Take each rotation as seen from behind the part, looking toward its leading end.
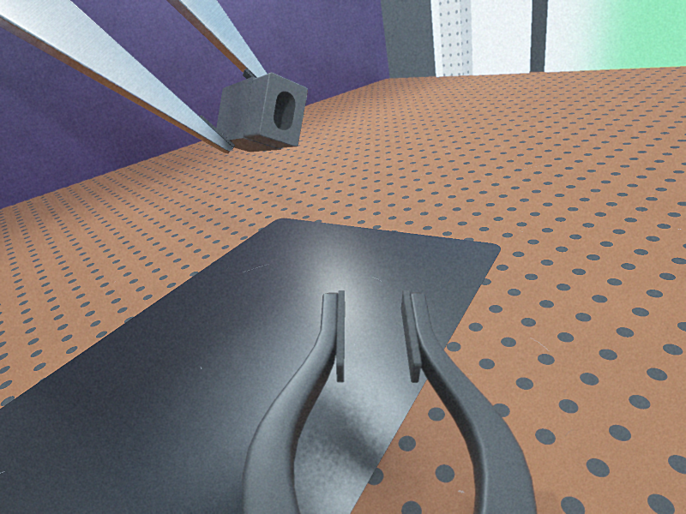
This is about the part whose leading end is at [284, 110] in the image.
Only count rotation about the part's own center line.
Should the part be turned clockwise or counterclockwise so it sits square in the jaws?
Counterclockwise
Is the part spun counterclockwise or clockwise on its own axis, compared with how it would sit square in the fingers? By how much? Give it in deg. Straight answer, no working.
Clockwise, 32°
